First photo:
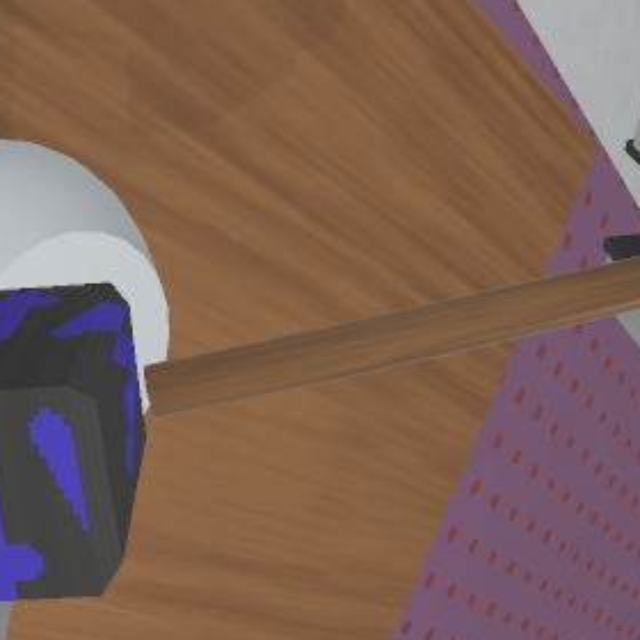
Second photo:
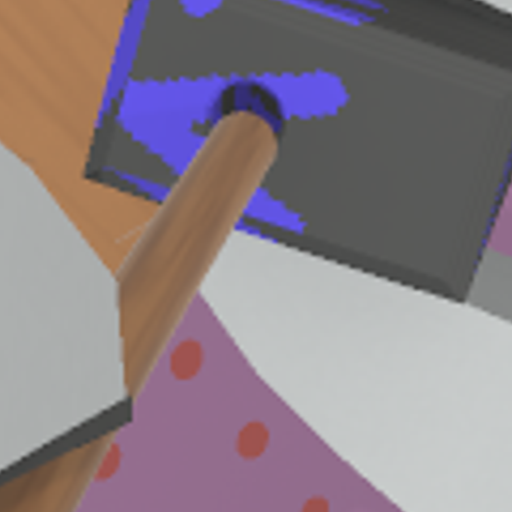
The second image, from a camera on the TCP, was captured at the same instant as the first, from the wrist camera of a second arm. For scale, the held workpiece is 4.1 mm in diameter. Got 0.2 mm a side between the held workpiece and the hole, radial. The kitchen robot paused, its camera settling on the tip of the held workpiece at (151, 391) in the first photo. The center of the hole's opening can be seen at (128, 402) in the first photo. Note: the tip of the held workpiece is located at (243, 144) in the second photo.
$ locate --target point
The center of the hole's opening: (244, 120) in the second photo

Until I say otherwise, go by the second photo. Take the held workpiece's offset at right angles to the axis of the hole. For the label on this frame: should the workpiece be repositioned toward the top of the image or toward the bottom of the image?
Top
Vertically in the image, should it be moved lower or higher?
Higher
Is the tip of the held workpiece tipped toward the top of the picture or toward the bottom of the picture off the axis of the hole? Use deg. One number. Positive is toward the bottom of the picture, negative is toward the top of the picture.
-8
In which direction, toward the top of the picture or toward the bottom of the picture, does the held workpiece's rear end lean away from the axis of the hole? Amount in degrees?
8° down
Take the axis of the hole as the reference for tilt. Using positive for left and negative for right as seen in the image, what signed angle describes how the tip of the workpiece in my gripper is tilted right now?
-2°
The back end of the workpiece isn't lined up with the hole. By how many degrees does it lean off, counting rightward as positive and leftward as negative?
-2°
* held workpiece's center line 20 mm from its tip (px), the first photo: (407, 335)
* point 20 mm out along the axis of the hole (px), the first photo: (386, 380)
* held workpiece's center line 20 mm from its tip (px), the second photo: (161, 274)
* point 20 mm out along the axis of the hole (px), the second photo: (168, 191)
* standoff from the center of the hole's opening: 2.0 mm
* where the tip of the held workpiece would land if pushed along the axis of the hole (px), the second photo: (250, 138)
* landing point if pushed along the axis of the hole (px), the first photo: (126, 393)
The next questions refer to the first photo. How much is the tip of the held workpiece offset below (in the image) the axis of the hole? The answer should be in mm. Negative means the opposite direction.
-0.7
